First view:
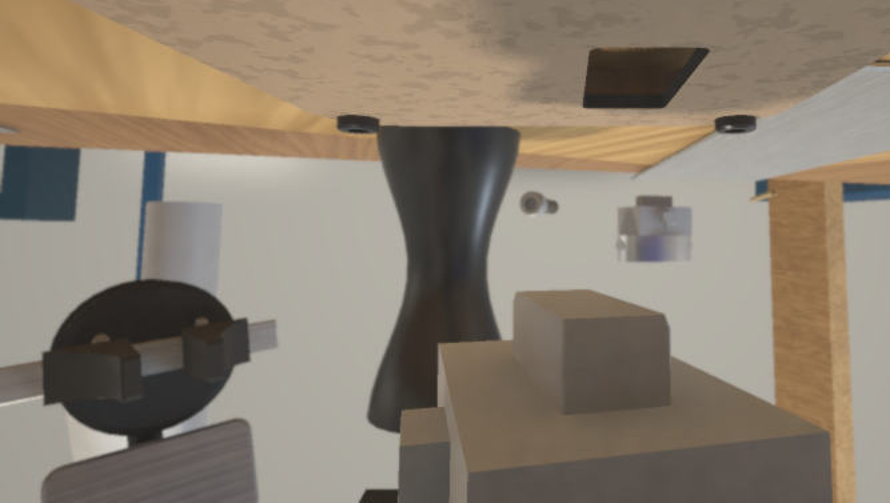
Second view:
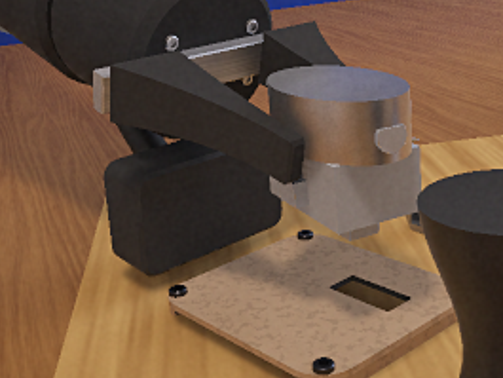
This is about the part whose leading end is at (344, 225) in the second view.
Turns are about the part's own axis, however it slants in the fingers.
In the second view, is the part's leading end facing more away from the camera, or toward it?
away
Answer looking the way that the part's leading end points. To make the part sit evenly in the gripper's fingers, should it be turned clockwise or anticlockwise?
anticlockwise
